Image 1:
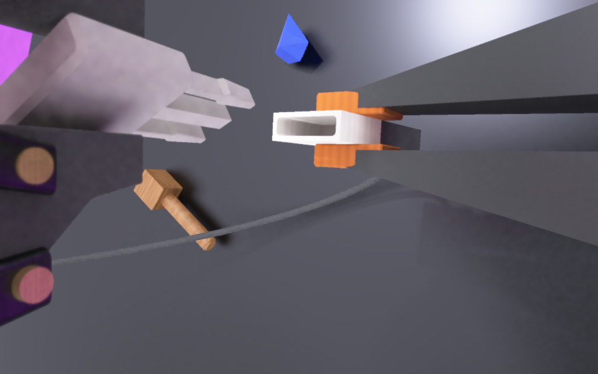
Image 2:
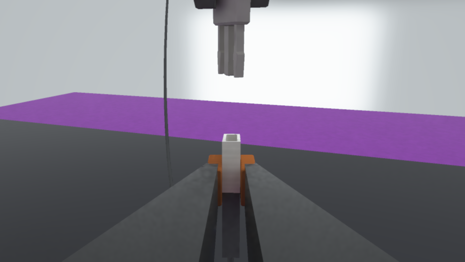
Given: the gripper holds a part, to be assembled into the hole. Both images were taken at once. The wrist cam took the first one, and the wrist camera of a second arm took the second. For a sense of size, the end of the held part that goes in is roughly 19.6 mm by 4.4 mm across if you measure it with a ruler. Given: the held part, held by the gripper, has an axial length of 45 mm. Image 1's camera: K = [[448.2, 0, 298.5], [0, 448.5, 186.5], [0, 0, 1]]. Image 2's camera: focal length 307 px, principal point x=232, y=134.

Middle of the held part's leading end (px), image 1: x=223, y=116
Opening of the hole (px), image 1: x=304, y=126
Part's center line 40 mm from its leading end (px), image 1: x=61, y=83
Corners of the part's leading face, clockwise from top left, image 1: x=193, y=127, x=248, y=88, x=255, y=105, x=200, y=143
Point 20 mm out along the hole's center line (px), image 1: x=256, y=117
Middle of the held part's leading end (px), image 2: x=230, y=75
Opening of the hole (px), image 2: x=231, y=137
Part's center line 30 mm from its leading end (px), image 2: x=230, y=7
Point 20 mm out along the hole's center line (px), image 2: x=231, y=95
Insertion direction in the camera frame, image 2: [-0.01, 0.99, 0.15]
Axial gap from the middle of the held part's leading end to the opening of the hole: 29.4 mm
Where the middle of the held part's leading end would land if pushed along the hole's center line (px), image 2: x=229, y=136
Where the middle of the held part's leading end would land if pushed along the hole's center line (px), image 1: x=299, y=129
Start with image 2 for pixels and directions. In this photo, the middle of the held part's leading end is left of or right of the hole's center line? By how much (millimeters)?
Left, 0.8 mm
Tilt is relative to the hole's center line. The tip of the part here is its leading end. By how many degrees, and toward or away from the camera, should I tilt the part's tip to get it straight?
9 degrees, toward the camera.
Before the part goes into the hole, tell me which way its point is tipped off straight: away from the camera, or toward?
Away
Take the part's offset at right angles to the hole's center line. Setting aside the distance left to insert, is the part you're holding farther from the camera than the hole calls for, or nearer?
Farther
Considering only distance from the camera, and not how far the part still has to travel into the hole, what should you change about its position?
Move it closer to the camera
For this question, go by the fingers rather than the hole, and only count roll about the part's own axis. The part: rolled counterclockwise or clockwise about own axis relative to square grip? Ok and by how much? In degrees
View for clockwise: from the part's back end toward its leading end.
Counterclockwise, 30°
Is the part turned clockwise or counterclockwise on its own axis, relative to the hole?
Counterclockwise
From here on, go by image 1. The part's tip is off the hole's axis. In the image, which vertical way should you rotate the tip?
Up
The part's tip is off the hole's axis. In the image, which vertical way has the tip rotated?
Down
